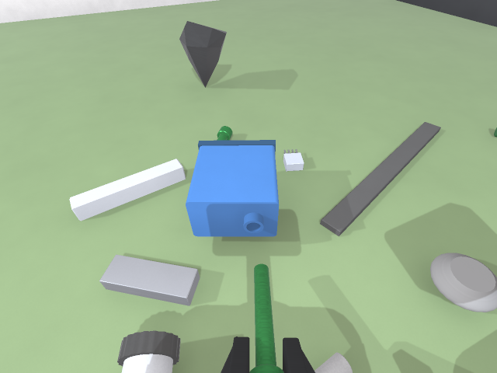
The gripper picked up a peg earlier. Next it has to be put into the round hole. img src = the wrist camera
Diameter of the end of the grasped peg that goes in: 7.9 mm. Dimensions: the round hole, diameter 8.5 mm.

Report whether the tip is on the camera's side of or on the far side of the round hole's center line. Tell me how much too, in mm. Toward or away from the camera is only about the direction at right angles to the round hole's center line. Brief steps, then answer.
Tip at (261, 268), round hole at (253, 227)
Gap along the axis ≈ 24.5 mm
Pushed straight in, it lands at (260, 231)
Its miss has a component of 4.7 px away from the camera
Scale that way ≈ 1.04 px/mm
Offset = 4.7 / 1.04 = 4.5 mm
So: 4.5 mm to the far side
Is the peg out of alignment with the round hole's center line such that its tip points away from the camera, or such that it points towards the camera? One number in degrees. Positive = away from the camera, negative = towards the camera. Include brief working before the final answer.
If it were straight, the peg would be seen about 60° from end-on
It's seen about 44° from end-on
Its back end leans 60 - 44 = 16° towards the camera, so its tip points away from the camera
So: 16
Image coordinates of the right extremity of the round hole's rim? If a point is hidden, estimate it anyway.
(260, 227)
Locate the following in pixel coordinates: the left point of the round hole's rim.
(246, 227)
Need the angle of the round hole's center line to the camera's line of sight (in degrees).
52
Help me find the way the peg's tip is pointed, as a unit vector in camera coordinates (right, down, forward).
[0.00, -0.48, 0.88]
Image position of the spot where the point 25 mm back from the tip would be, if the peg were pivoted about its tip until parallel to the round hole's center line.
(261, 316)
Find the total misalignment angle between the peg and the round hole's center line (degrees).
16
